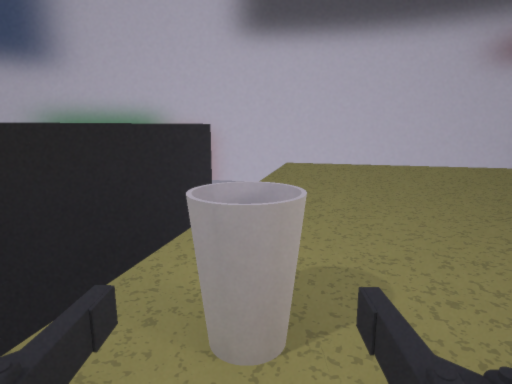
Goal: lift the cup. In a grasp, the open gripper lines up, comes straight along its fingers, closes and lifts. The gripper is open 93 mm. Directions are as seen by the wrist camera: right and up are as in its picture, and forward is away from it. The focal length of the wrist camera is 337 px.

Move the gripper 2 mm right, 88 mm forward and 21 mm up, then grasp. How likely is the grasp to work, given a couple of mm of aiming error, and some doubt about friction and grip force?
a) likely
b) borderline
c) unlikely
b

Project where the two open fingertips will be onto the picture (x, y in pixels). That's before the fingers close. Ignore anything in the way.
(175, 226) and (318, 227)

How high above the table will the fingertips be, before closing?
94 mm
